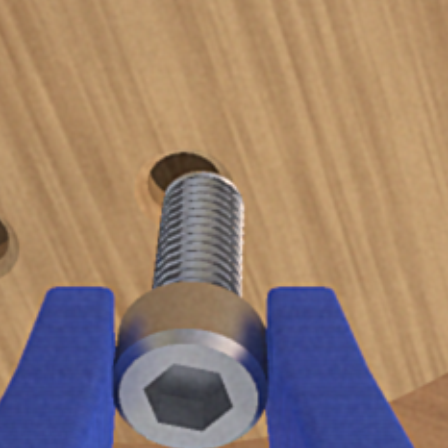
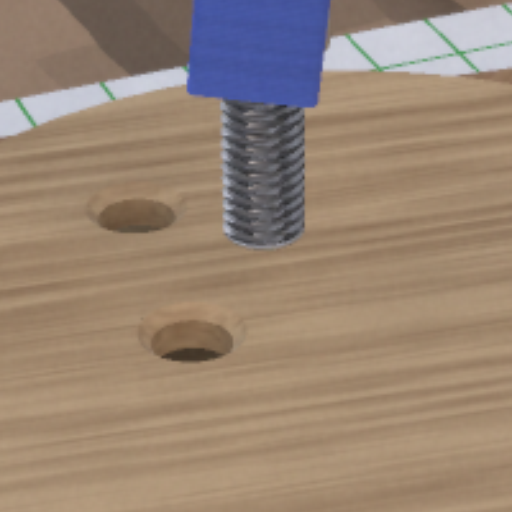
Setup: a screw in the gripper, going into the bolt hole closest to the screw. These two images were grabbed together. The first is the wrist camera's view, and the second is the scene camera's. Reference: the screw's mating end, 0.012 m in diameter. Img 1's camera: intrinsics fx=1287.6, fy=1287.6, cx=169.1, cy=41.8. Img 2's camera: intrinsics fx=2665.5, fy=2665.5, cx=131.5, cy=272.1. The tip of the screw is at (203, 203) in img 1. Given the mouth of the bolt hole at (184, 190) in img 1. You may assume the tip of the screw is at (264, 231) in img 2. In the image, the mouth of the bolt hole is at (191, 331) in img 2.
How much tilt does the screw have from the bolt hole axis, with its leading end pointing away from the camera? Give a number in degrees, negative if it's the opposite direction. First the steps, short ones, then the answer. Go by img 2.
Leading end at (264, 231)
10 mm back along its center line: (263, 169)
If it were straight, that would be at (263, 170)
The difference has a component of 0.6 px away from the camera
At about 3.54 px/mm, that's 0.6 / 3.54 = 0.2 mm
Its back end leans asin(0.2 / 10) = 1° that way, so its leading end points towards the camera
So: -1
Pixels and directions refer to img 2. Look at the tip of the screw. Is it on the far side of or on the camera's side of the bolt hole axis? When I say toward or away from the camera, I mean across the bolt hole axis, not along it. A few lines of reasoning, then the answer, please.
Img 2: leading end at (264, 231), bolt hole at (191, 331)
Img 1: leading end at (203, 203), bolt hole at (184, 190)
Let g be the gap along the axis, d the offset away from img 2's camera, and s the offset to the right in img 2
s ≈ 10.7 mm
In img 2 it looks 13.9 mm out along the axis: 0.84 g + 0.55 d - 0.01 s = 13.9
In img 1 it looks 2.9 mm across the axis (right is positive): -0.99 d - 0.14 s = 2.9
Solving: g = 19.6 mm, d = -4.4 mm
So: Camera's side
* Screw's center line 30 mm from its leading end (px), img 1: (192, 342)
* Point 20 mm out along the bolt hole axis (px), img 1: (178, 266)
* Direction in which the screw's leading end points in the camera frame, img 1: [0.07, -0.46, 0.89]
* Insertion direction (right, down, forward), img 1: [0.05, -0.46, 0.89]
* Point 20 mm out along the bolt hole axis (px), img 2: (188, 214)
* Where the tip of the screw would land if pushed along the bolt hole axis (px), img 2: (265, 346)
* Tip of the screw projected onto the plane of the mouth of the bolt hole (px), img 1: (206, 133)
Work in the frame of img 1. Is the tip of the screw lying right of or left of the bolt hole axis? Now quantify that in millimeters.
Right, 3.0 mm
